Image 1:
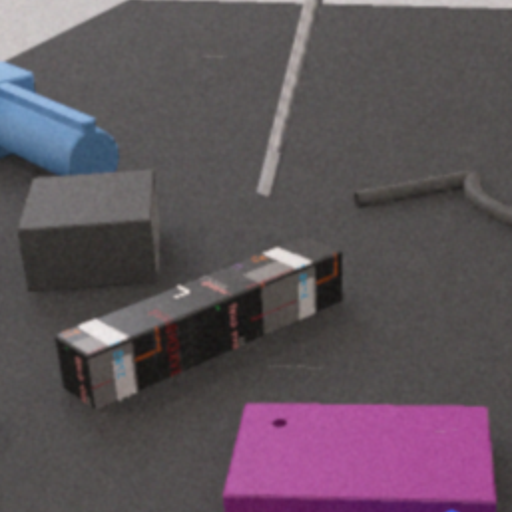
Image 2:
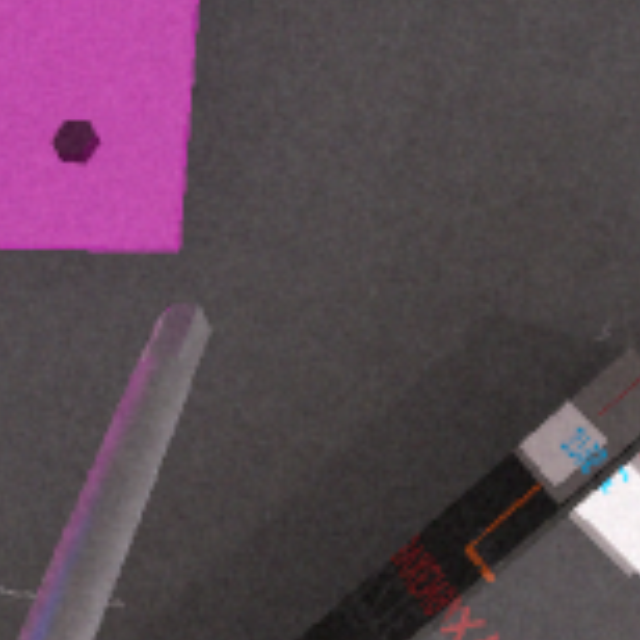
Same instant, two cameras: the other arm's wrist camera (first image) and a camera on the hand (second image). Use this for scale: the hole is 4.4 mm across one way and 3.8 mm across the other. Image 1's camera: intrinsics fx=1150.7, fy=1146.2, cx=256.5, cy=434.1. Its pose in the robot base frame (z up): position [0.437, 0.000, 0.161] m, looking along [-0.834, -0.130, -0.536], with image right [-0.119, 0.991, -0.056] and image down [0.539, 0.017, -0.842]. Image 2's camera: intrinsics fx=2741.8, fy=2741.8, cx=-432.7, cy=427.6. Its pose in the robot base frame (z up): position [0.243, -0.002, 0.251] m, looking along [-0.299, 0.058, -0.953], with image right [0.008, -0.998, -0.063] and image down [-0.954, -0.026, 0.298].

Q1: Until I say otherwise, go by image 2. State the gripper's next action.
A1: Swing the gripped piece's tail end 16 degrees to the right and 7 degrees toward the top of the picture, pivoting on its tip. Move the gripped piece 0.5 mm to the left. Then slide it straight in.
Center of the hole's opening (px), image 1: (279, 423)
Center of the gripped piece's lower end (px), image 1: (265, 194)
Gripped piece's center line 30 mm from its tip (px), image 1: (299, 58)
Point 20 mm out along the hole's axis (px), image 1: (275, 352)
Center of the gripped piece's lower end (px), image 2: (184, 325)
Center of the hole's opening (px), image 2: (75, 141)
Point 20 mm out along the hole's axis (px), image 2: (103, 190)
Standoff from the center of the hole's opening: 59.9 mm
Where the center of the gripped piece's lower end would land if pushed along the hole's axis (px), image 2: (81, 147)
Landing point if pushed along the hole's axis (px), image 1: (277, 422)
